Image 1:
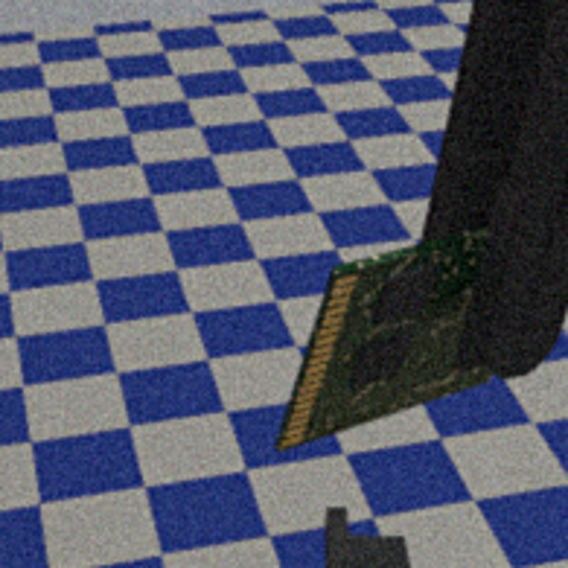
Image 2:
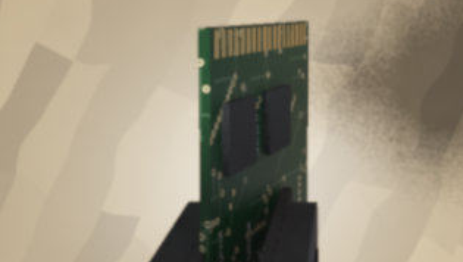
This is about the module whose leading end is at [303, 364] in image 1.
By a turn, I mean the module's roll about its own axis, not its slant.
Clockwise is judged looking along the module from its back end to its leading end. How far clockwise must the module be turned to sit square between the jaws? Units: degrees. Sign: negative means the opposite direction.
15
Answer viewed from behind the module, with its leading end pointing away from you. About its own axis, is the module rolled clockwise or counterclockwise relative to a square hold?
Counterclockwise
